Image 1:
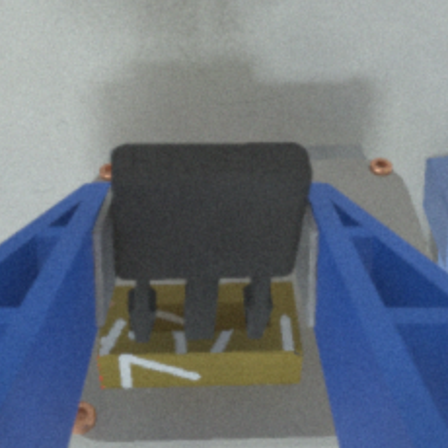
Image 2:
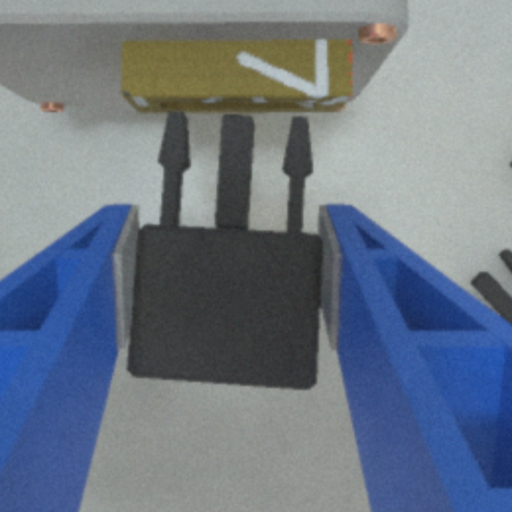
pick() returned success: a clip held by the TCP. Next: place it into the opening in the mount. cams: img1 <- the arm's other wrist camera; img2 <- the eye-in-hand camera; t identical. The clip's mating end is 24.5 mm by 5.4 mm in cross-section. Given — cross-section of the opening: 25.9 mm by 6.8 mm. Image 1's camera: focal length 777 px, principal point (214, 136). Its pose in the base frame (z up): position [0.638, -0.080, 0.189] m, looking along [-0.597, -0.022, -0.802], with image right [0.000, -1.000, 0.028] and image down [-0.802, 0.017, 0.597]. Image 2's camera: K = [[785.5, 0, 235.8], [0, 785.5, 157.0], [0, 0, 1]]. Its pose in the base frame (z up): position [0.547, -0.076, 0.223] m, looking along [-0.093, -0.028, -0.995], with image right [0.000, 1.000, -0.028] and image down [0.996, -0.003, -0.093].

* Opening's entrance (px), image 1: (199, 316)
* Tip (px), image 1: (198, 327)
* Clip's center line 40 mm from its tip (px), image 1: (212, 162)
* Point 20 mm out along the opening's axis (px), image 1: (198, 237)
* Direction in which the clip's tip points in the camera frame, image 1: [-0.06, 0.75, 0.66]
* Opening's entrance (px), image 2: (237, 105)
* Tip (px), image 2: (238, 117)
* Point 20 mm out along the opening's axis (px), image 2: (237, 226)
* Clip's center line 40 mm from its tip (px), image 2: (222, 375)
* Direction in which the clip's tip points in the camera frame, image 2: [0.06, -0.98, 0.17]
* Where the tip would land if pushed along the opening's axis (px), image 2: (238, 100)
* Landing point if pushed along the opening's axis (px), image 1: (198, 338)
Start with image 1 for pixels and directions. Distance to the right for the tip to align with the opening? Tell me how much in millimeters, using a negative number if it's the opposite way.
0
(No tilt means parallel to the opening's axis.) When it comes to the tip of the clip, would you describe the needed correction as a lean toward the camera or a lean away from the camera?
Toward
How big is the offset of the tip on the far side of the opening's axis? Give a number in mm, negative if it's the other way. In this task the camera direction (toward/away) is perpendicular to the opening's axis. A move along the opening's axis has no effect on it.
-5
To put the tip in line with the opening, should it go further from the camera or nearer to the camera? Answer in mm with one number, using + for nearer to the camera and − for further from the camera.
-5
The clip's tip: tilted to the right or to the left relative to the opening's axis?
Left
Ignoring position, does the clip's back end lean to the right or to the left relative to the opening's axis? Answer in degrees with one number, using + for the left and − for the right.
-3.5
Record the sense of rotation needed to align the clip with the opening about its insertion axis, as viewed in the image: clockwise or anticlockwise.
clockwise
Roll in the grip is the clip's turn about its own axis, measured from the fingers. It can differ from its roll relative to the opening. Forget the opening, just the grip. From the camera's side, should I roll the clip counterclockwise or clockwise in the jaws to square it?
clockwise
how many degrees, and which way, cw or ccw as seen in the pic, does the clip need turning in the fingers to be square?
4.6° cw
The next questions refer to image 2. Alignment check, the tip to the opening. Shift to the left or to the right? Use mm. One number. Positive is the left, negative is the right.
0
